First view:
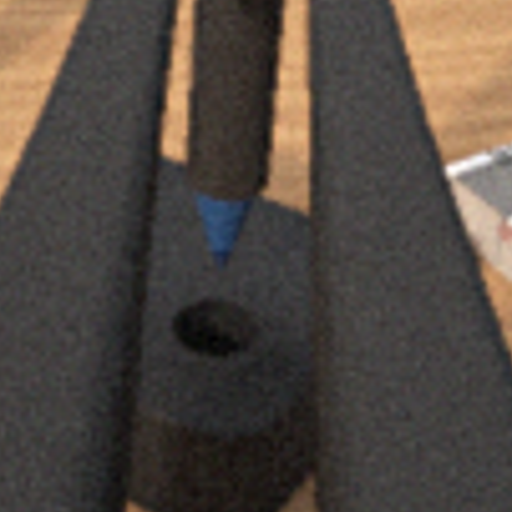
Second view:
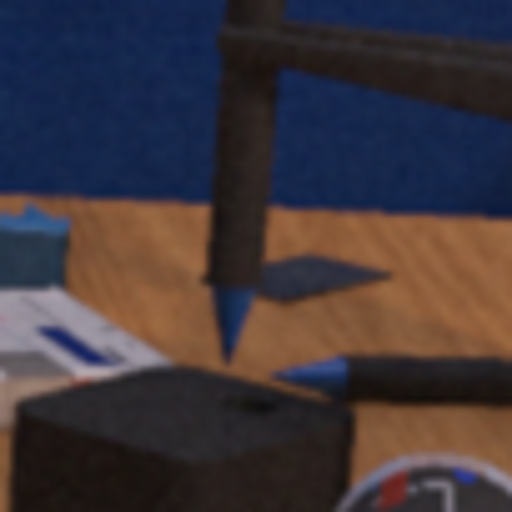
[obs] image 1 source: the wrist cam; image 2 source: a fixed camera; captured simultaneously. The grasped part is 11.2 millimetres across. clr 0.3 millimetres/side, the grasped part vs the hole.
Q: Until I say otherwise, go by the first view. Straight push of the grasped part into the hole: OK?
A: No. Move the grasped part 4.8 mm towards the camera. Then push it straight in.
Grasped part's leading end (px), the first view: (221, 266)
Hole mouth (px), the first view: (215, 327)
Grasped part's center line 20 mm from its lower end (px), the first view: (228, 153)
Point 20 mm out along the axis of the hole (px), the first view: (219, 218)
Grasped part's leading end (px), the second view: (226, 364)
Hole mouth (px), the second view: (248, 405)
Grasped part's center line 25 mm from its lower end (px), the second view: (236, 237)
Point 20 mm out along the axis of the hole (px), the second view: (256, 304)
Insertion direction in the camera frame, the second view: [-0.08, 0.96, 0.27]
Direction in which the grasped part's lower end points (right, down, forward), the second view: [-0.08, 0.97, 0.25]
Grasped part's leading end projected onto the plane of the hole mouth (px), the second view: (223, 402)
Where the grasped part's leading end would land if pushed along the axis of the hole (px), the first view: (219, 304)

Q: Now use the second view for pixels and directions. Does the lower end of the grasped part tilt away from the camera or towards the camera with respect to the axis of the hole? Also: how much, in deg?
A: 1° towards
